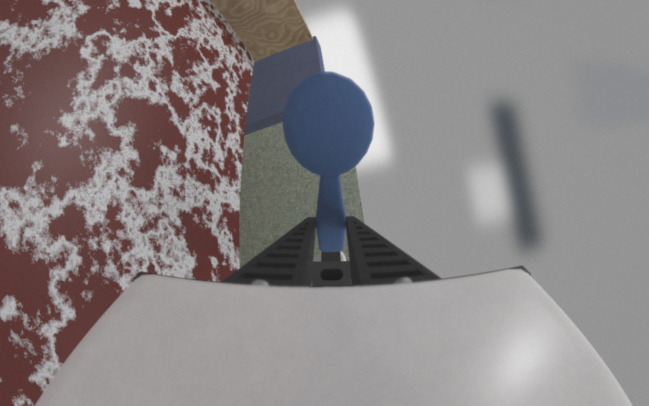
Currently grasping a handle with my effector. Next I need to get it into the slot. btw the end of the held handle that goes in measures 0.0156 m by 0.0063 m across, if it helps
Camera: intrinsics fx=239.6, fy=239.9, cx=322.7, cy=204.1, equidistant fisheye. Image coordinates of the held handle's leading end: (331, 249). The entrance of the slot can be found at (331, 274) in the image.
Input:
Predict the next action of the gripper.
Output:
It's lined up and straight, so slide it straight in.
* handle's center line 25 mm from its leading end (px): (330, 232)
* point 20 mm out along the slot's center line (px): (331, 267)
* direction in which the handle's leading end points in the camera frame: [0.04, 0.53, 0.85]
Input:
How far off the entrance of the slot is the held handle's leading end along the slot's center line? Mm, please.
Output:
Unclear at this size: probably 43 to 65 mm. A closer look would help.
